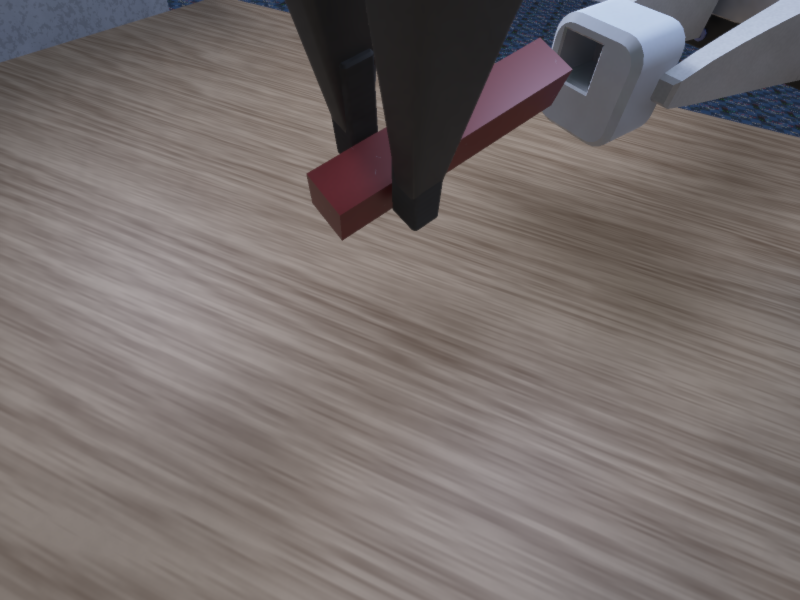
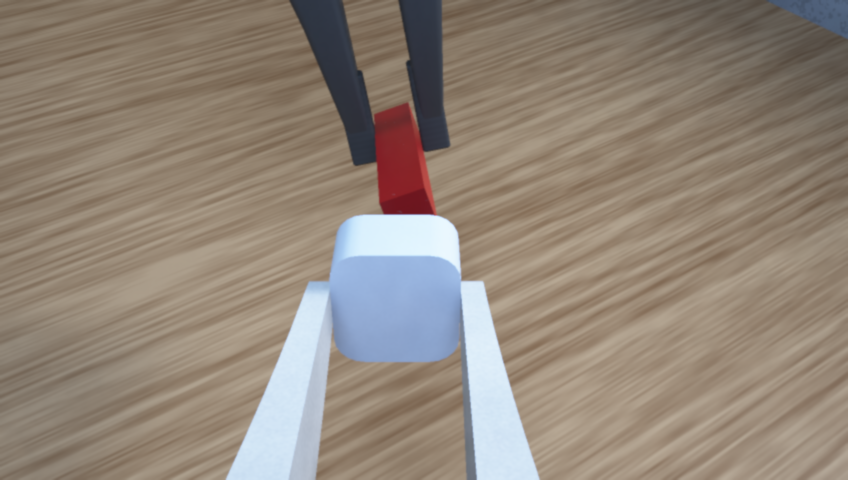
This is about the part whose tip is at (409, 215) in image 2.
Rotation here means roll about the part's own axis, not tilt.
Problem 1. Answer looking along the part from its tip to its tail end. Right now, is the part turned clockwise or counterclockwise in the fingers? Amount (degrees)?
Counterclockwise, 8 degrees
